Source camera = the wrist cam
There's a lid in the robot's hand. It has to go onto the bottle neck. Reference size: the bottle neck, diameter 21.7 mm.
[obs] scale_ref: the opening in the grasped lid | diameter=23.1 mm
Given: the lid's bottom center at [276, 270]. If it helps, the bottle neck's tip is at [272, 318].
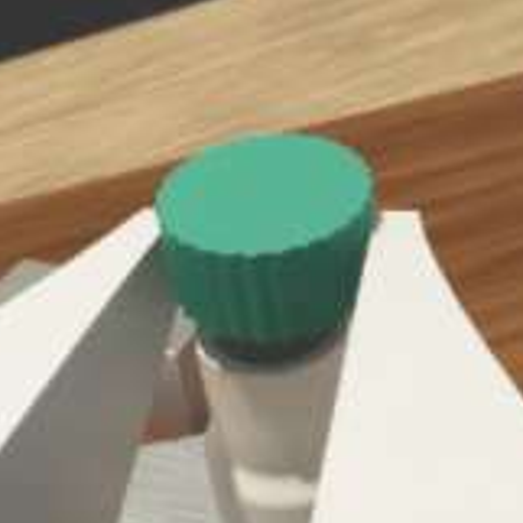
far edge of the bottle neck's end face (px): [265, 270]
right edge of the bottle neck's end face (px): [347, 305]
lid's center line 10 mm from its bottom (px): [267, 208]
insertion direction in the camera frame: [0.07, 0.84, 0.54]
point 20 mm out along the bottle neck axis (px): [254, 196]
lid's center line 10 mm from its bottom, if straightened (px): [267, 208]
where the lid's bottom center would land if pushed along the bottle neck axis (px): [282, 314]
